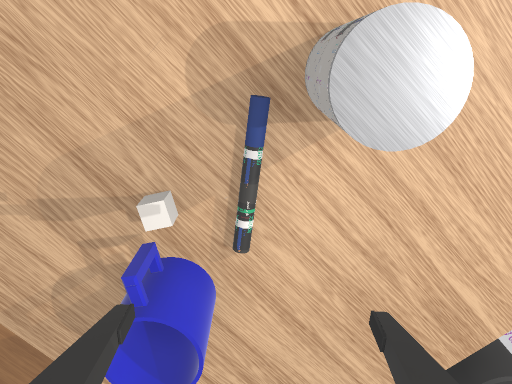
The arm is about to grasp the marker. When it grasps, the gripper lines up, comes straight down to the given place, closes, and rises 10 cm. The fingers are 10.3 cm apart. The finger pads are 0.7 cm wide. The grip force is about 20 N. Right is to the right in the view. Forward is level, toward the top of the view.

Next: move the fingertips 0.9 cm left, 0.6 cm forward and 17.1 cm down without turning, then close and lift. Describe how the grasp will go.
It's held firmly, and lifts cleanly.

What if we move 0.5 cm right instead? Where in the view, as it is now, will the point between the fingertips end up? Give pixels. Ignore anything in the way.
(263, 313)

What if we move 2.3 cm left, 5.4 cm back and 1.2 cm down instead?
(208, 382)

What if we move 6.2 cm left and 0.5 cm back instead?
(112, 322)

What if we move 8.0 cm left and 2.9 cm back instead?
(80, 363)
